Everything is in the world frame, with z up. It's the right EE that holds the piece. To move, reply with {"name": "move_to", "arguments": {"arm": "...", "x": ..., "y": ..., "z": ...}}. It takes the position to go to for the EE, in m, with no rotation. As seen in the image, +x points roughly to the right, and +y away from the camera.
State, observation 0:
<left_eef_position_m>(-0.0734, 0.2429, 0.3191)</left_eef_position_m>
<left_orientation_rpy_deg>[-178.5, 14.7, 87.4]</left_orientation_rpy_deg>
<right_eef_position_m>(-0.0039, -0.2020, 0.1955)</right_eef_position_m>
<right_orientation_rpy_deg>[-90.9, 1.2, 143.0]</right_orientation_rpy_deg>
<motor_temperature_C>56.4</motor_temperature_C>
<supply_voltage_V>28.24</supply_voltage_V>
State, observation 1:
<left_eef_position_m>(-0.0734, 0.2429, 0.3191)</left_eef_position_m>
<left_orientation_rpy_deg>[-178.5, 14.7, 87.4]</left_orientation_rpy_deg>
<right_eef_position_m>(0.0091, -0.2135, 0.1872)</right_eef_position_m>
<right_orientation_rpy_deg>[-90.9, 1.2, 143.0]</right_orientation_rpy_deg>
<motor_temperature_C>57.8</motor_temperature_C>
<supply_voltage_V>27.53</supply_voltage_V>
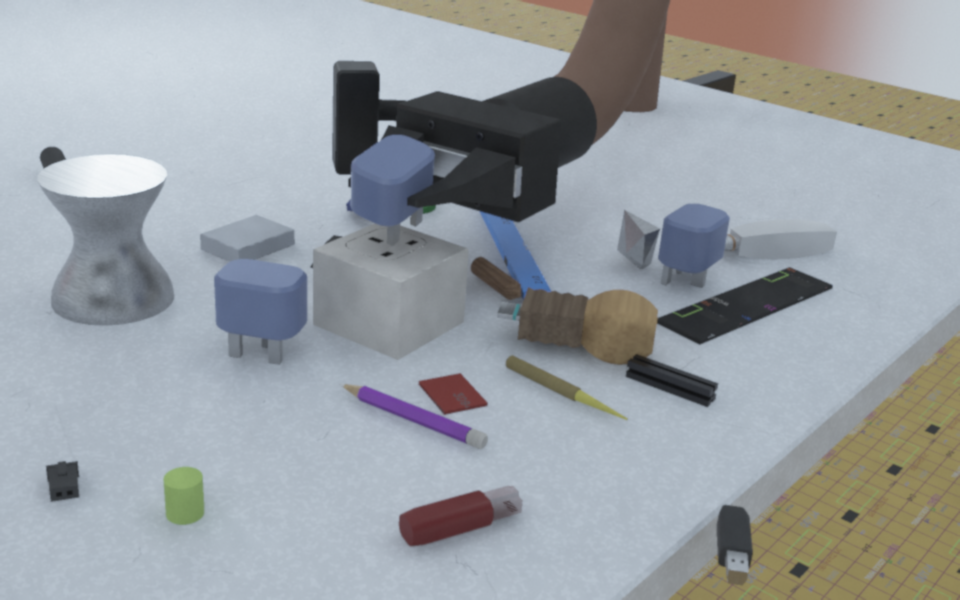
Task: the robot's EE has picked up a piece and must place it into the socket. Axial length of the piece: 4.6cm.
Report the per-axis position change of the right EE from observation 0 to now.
(0.0130, -0.0115, -0.0083)
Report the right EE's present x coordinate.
0.0091 m
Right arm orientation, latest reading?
[-90.9, 1.2, 143.0]
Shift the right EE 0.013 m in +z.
{"name": "move_to", "arguments": {"arm": "right", "x": 0.0091, "y": -0.2135, "z": 0.2002}}
